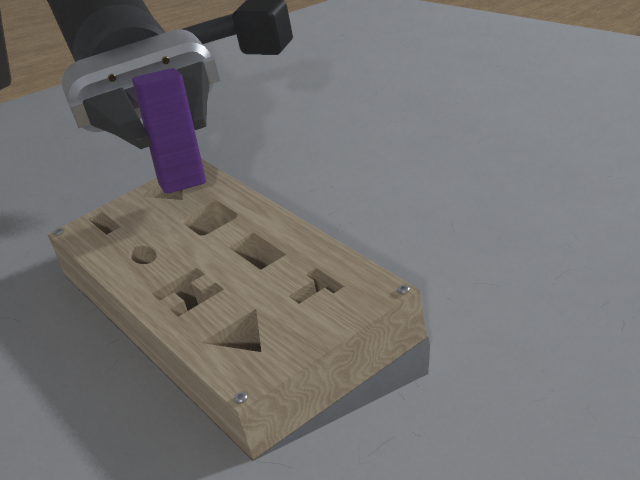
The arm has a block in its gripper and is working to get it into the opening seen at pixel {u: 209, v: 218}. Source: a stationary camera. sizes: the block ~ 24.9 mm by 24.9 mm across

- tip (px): [182, 182]
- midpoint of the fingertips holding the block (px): [172, 133]
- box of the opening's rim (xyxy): [178, 199, 240, 237]
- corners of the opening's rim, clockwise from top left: [178, 220], [216, 199], [240, 215], [201, 237]
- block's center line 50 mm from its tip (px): [162, 99]
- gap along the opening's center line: 13.8 mm
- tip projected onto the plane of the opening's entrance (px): [188, 202]
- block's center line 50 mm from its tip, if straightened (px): [158, 106]

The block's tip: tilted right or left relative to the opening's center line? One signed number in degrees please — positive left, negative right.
3

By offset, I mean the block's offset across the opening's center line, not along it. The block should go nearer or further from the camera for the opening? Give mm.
Nearer, 23.5 mm.

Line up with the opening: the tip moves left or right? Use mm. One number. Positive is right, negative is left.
8.8

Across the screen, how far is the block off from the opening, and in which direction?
8.8 mm to the left

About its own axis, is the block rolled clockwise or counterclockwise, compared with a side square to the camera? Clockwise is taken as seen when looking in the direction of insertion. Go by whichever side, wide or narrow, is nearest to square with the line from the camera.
counterclockwise

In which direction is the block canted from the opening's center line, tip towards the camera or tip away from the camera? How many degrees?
towards, 11°

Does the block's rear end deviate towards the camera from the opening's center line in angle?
no

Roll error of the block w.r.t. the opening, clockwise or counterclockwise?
clockwise
